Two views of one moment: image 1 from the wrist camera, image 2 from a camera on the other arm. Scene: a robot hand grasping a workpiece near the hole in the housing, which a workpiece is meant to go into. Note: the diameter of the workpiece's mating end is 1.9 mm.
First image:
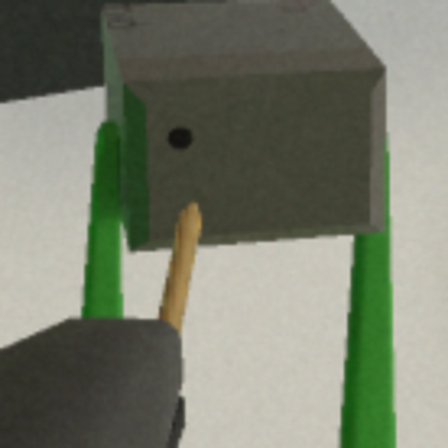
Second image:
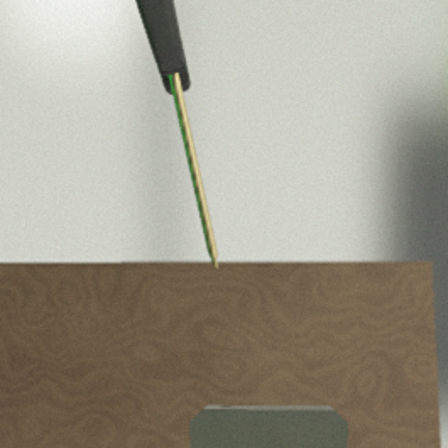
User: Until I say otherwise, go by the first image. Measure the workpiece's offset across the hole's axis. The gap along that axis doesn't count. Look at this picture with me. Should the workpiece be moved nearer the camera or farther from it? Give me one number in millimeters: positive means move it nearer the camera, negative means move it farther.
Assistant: -3.3 mm
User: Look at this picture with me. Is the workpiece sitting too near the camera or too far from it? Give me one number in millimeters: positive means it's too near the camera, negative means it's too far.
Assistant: +3.3 mm
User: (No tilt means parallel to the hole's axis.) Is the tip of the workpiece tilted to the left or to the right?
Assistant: The tip is tilted to the right.
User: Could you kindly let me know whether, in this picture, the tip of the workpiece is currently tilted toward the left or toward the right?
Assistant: The tip is tilted toward the right.
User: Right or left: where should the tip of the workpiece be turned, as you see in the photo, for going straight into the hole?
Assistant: left
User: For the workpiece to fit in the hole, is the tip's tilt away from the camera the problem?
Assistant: No
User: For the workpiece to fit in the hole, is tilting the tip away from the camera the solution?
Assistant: Yes
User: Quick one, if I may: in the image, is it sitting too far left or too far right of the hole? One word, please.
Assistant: left
